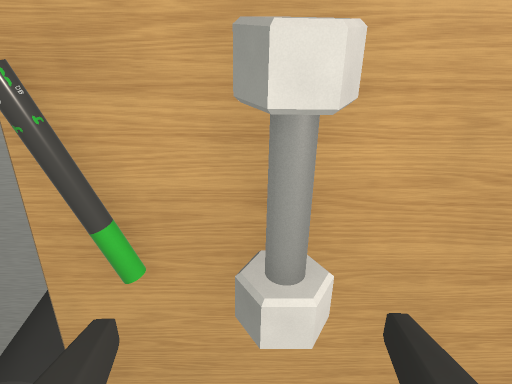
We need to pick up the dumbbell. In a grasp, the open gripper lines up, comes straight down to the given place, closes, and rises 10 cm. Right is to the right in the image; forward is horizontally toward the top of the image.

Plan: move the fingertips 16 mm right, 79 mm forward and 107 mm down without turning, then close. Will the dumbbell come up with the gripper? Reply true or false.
false

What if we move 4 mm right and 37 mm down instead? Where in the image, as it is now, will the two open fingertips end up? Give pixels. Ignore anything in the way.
(162, 250) and (362, 247)

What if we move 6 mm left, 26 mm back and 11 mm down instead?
(121, 363) and (342, 359)

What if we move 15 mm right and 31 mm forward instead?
(163, 230) and (468, 226)
